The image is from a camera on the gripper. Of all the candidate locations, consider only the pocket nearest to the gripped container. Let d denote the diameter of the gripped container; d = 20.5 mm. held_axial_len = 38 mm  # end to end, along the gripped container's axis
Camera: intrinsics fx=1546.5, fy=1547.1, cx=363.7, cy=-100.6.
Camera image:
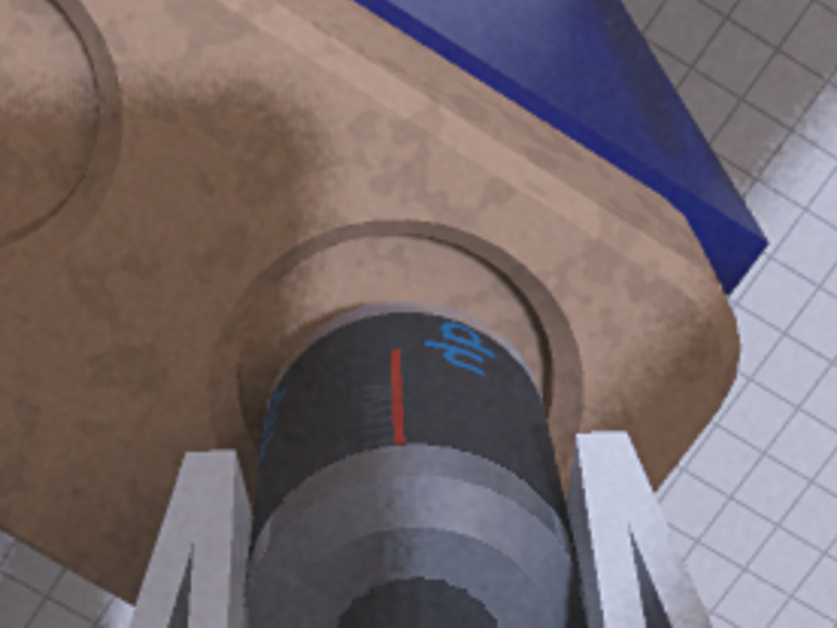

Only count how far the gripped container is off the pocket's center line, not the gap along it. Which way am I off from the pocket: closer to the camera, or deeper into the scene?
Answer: Deeper into the scene.
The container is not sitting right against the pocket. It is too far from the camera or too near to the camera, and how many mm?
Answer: Too far from the camera, by 1.1 mm.
